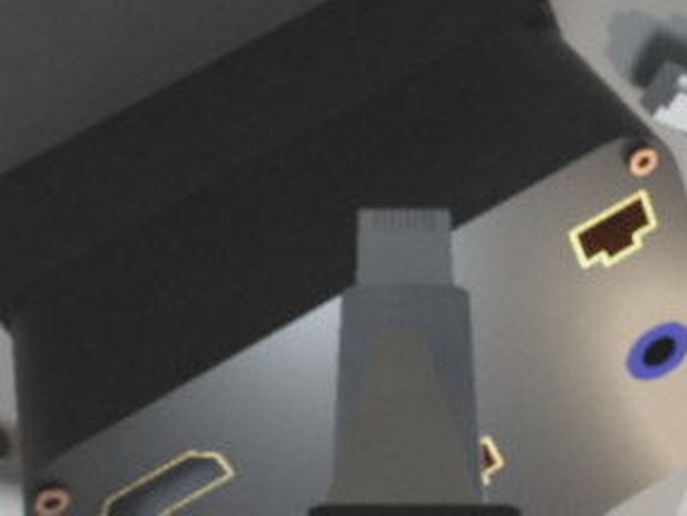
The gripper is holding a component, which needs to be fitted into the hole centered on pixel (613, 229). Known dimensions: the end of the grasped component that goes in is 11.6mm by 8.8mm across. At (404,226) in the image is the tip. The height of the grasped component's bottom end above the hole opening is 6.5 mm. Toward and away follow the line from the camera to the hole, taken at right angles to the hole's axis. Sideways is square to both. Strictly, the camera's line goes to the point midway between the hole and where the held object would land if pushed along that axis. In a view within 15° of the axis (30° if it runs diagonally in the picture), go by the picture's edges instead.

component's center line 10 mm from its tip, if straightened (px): (432,277)
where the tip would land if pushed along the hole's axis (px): (387,196)
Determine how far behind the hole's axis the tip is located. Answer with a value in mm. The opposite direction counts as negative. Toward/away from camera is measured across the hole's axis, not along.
-31
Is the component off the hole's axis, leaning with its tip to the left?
no
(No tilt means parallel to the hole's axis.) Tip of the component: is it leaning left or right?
Right.
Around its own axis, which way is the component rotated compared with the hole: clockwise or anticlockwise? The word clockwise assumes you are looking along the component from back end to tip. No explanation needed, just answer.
clockwise
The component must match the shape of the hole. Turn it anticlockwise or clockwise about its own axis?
anticlockwise
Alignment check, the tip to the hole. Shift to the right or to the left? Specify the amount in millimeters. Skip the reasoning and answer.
right, 24 mm
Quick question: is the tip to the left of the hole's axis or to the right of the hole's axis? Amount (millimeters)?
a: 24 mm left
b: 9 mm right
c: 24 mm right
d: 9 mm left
a
